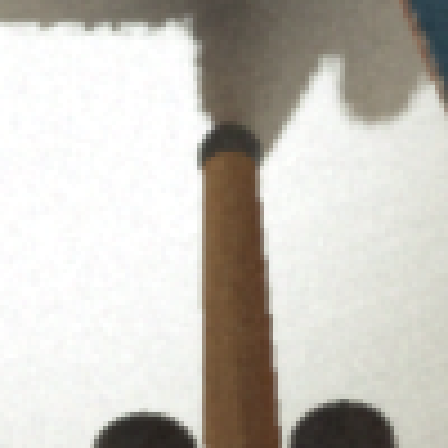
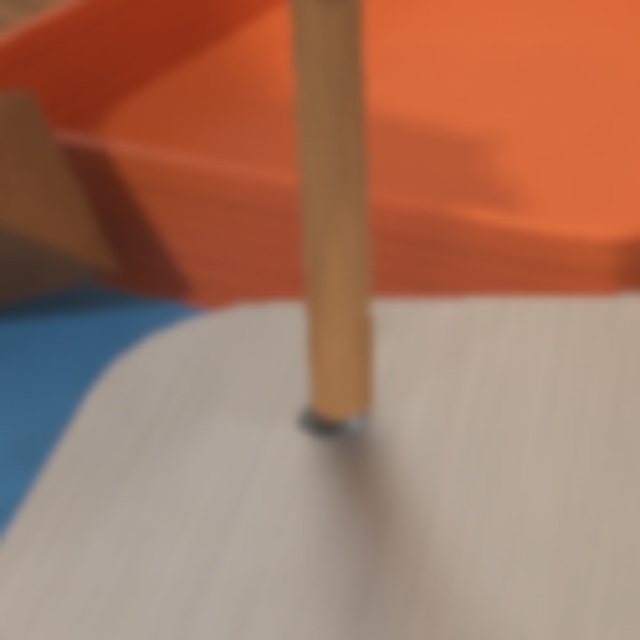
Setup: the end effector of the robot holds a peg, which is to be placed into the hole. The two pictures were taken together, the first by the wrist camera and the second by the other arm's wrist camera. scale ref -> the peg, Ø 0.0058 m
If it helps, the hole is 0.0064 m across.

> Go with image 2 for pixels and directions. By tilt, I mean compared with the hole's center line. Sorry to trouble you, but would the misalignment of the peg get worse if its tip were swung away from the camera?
Yes
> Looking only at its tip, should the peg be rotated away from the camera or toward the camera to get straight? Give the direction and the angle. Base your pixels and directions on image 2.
Toward the camera, 4°
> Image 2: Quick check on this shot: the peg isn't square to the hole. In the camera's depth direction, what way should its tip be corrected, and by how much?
Toward the camera, 4°
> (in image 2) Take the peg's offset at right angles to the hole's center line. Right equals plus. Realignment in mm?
-1.1 mm
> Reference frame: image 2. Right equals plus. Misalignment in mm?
1.1 mm
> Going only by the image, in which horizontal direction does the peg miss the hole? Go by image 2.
Rightward
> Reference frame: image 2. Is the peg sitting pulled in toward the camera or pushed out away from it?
Pulled in toward the camera, 0.8 mm.
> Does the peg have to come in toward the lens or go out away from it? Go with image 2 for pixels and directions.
out
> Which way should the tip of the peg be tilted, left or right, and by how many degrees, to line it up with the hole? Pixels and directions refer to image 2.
Right, 5 degrees
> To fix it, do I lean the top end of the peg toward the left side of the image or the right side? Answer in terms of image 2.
Left side
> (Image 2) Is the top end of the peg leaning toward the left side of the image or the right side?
Right side
